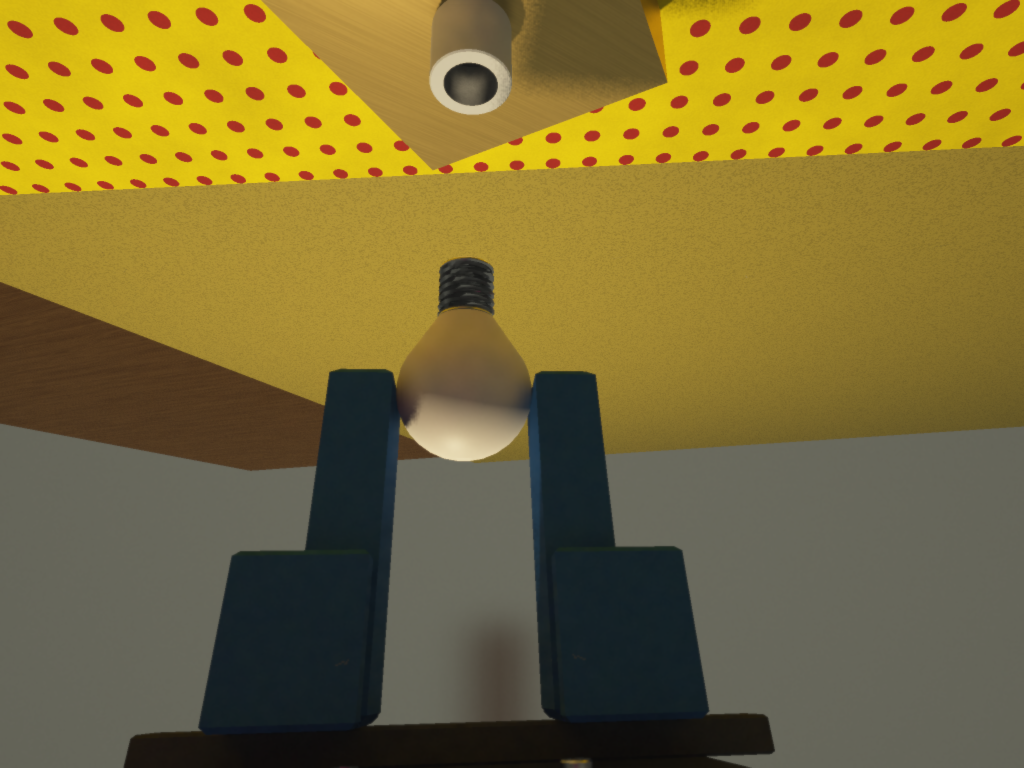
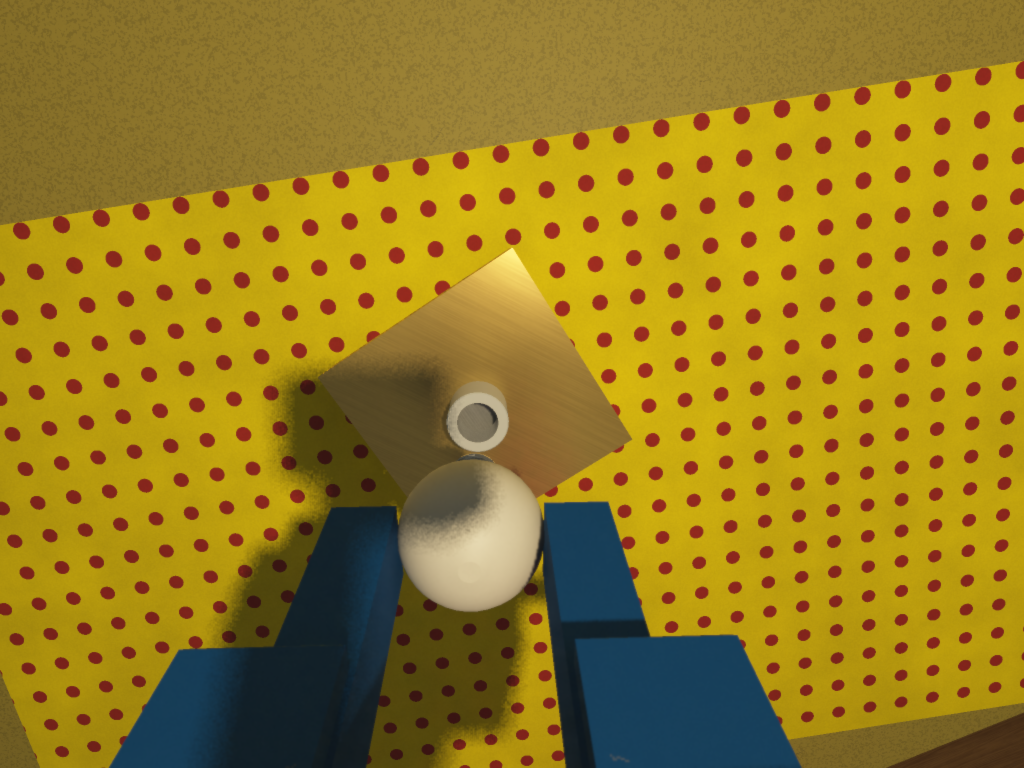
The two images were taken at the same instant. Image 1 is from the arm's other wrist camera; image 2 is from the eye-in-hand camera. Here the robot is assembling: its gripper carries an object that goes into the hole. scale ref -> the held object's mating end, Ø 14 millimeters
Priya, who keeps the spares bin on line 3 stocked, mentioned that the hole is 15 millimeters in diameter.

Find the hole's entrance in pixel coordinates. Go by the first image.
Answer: [470, 85]
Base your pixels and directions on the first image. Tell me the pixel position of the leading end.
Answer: [466, 269]
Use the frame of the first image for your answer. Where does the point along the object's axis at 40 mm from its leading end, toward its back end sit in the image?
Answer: [463, 426]
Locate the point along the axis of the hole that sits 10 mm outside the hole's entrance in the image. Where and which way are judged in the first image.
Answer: [470, 115]
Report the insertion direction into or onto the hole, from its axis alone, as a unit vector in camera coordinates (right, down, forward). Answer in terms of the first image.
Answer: [0.00, -0.96, 0.29]
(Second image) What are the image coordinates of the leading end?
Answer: [474, 476]
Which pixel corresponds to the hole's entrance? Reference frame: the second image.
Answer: [477, 422]
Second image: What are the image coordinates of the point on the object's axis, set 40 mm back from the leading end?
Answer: [470, 551]
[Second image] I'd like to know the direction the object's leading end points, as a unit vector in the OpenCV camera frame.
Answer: [-0.03, -0.23, 0.97]
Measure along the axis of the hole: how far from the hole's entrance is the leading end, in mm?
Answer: 55 mm
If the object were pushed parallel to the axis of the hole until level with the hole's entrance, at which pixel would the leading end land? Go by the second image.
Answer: [477, 418]
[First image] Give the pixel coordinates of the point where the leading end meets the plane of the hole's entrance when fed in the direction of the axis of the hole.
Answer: [470, 90]
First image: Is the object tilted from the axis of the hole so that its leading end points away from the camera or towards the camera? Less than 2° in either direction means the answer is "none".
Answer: none
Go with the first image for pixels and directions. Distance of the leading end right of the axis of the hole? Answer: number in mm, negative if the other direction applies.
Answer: 0
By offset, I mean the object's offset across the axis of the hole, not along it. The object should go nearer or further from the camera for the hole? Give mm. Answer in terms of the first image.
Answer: Nearer, 2 mm.
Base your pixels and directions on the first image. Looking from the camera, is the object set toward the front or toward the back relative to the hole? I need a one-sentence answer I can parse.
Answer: It is set toward the back.
